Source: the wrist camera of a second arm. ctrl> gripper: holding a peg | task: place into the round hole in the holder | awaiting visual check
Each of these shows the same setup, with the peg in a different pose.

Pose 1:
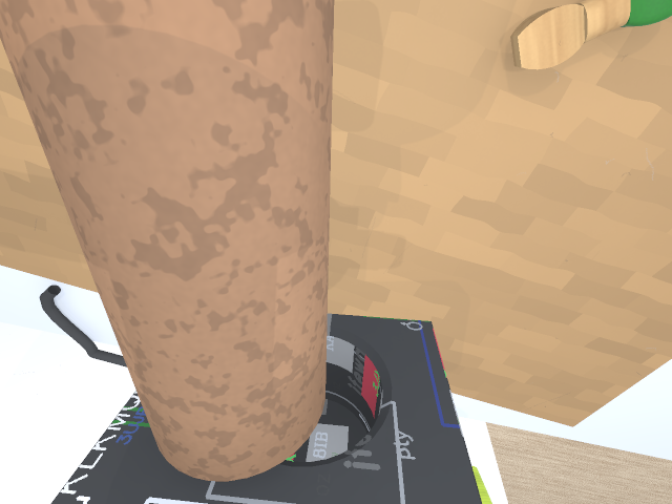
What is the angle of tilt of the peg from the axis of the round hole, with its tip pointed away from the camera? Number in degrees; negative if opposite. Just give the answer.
0
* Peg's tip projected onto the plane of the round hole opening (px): (246, 400)
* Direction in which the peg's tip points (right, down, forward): [-0.03, 0.88, 0.47]
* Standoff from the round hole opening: 0.2 mm

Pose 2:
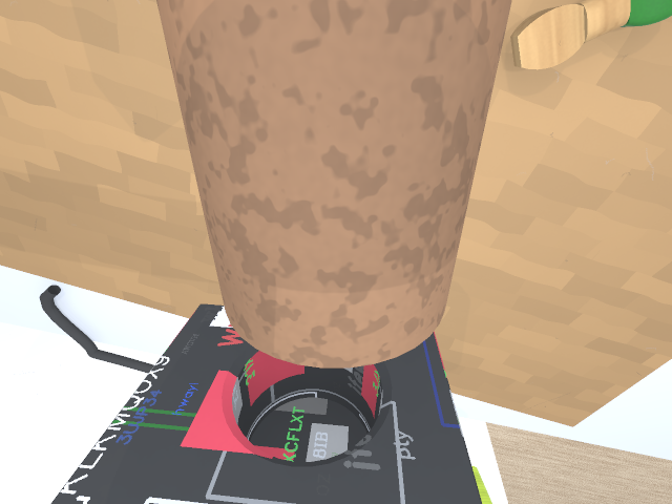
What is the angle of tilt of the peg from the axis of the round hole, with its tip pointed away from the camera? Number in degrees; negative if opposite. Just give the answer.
2
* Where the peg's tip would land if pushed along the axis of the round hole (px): (330, 412)
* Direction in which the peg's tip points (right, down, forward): [0.00, 0.87, 0.49]
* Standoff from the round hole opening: 23.9 mm

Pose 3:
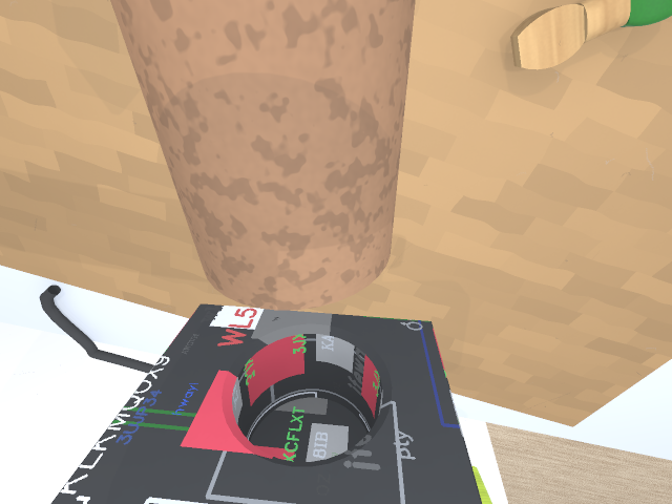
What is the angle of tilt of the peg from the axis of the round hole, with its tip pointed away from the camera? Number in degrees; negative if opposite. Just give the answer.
8
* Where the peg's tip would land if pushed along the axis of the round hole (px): (302, 371)
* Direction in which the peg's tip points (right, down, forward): [0.02, 0.81, 0.59]
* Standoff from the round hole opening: 25.3 mm

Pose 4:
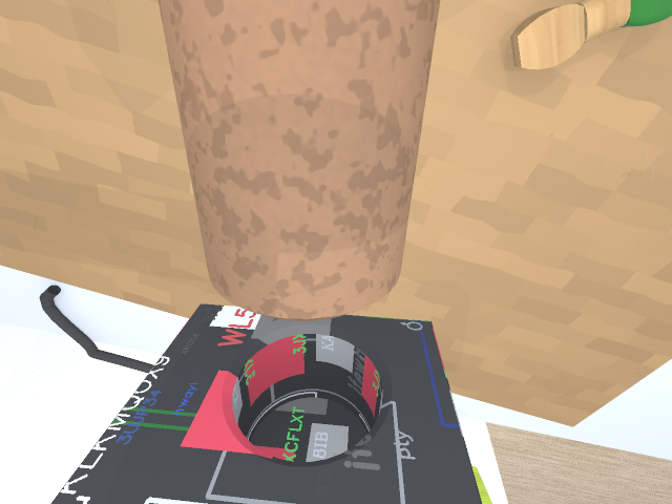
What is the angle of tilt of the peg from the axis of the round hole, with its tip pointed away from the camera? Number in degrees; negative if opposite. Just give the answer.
0
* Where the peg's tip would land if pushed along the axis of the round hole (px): (308, 379)
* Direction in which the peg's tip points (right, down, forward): [-0.03, 0.88, 0.47]
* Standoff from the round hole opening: 23.5 mm

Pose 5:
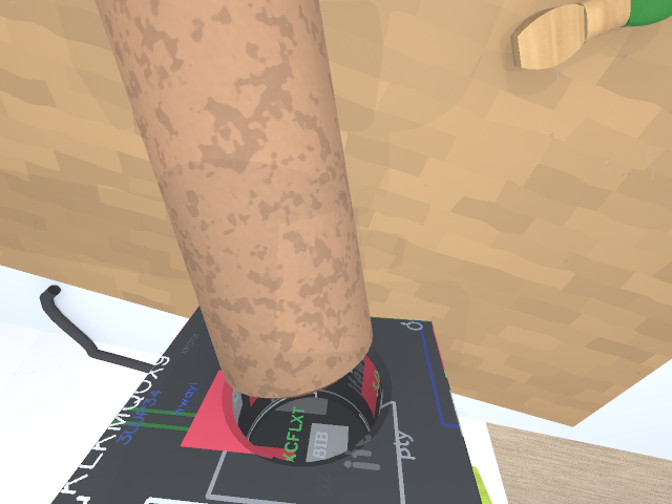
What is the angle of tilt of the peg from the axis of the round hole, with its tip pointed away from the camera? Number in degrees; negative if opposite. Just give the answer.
-11
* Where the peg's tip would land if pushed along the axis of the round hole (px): (301, 369)
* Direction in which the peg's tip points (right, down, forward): [0.17, 0.94, 0.30]
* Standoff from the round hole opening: 4.7 mm

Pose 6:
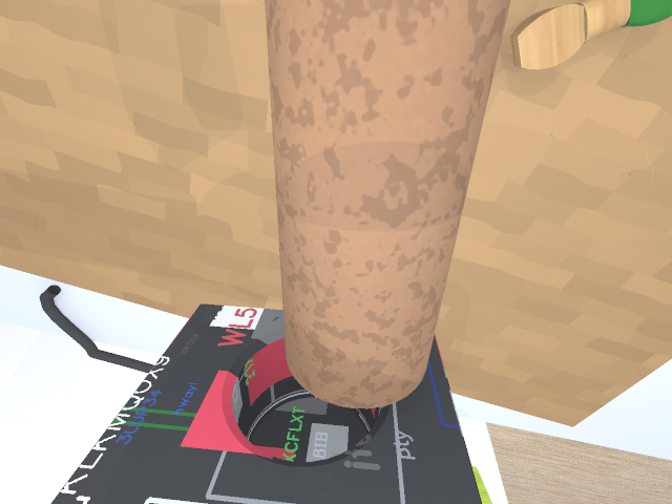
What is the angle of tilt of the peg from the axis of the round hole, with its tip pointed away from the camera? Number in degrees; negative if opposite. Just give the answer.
0
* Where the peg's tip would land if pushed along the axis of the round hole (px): (354, 357)
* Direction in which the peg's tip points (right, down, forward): [-0.03, 0.88, 0.47]
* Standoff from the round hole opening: 1.2 mm

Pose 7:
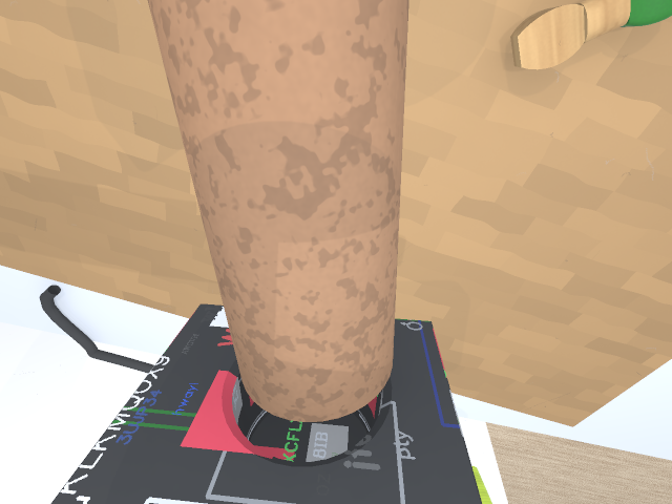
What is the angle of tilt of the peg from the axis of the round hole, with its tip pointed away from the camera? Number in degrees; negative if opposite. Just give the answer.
-2
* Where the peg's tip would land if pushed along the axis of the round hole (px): (318, 371)
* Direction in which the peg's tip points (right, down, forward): [0.05, 0.89, 0.45]
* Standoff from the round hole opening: 2.7 mm
